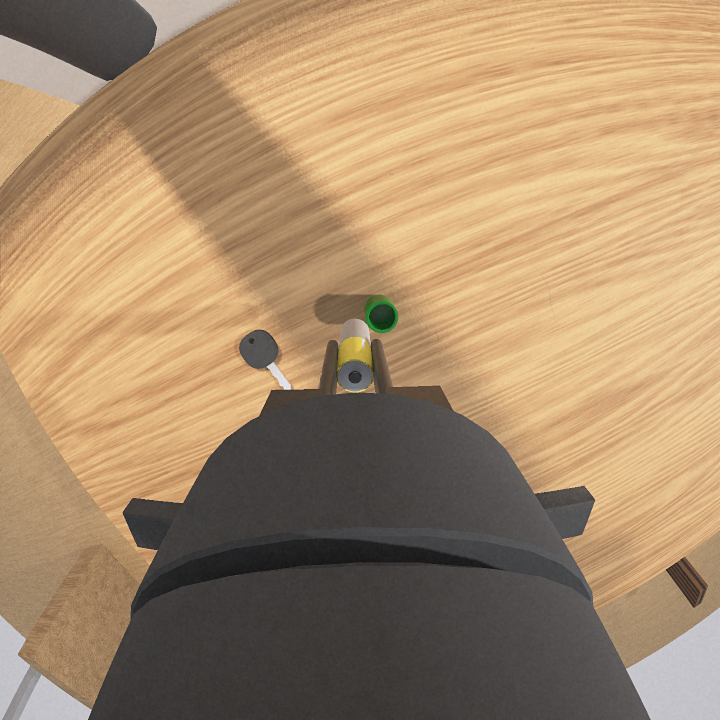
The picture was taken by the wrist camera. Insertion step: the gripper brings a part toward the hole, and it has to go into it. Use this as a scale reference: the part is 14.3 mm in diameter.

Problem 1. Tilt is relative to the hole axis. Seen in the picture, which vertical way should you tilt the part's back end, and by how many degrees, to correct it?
Up, 5°

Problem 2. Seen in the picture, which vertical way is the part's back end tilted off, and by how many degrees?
Down, 5°

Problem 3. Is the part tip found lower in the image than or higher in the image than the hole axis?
Lower

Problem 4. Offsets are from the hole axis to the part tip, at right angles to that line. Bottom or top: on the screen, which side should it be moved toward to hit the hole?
top

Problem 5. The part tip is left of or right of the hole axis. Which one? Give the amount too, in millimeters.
Left, 15.5 mm

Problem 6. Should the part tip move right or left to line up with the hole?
Right
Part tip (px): (354, 332)
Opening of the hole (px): (382, 317)
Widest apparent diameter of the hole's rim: 26 px
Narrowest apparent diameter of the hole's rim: 25 px
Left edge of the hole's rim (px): (369, 317)
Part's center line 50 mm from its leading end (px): (355, 376)
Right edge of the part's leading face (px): (369, 331)

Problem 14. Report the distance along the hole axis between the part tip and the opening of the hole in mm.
Hard to tell from nearly end-on: probably 10 to 33 mm. A look from the side would help.
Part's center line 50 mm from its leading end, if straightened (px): (355, 365)
